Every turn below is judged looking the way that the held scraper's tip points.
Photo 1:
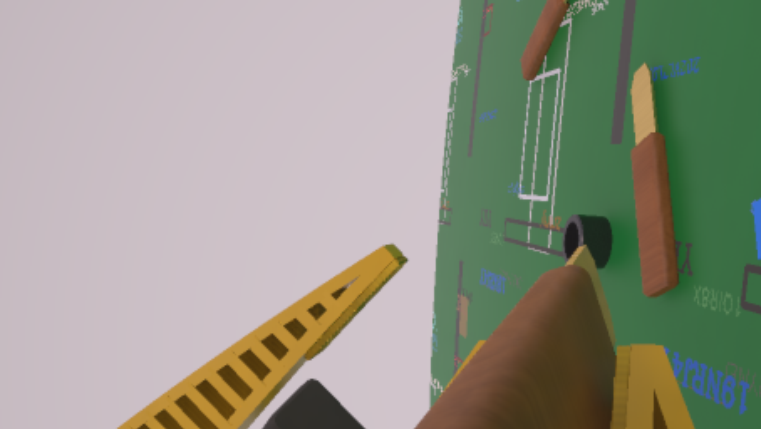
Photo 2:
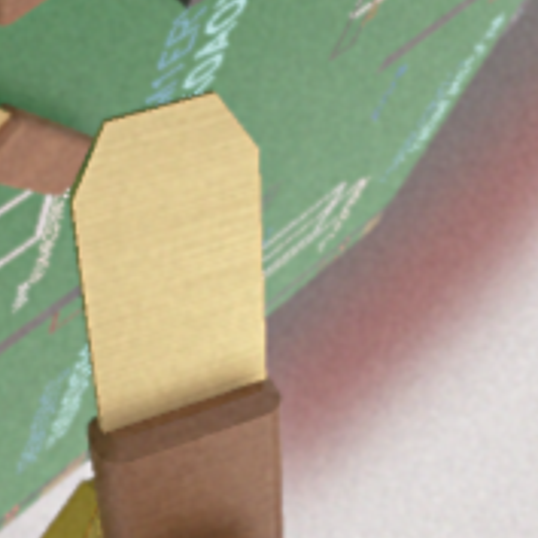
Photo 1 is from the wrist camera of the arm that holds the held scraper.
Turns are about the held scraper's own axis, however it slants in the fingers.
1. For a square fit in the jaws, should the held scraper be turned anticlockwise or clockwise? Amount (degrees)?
18 degrees clockwise
